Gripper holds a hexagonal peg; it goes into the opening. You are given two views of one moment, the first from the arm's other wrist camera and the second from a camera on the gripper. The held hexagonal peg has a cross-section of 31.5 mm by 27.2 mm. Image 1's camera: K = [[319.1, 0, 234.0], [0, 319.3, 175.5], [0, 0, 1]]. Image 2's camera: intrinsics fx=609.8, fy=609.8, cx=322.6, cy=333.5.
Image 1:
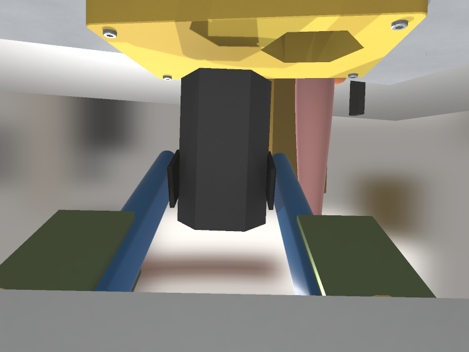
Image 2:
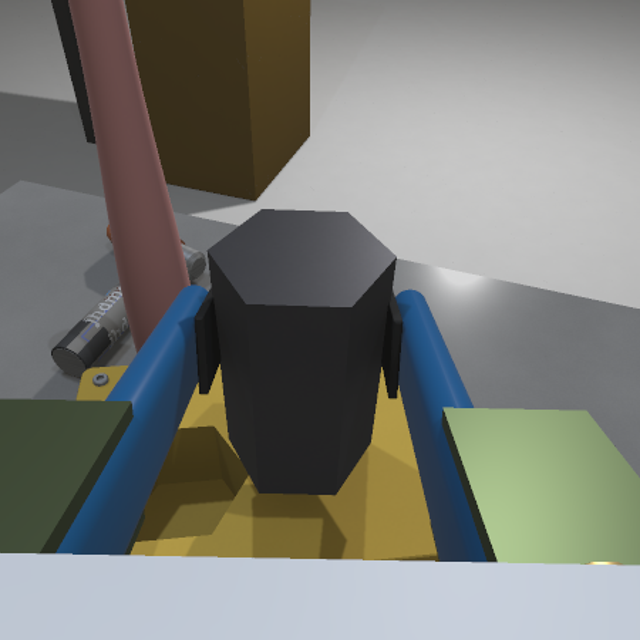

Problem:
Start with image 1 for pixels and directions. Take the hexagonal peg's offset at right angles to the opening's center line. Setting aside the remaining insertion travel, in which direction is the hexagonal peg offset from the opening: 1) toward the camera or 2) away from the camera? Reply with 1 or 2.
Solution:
2
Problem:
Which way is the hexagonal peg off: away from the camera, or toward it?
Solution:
away
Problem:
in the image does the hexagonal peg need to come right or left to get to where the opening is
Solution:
right
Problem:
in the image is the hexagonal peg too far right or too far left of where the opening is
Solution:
too far left
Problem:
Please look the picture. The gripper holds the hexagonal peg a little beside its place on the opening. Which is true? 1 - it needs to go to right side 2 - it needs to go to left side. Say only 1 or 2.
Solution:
1
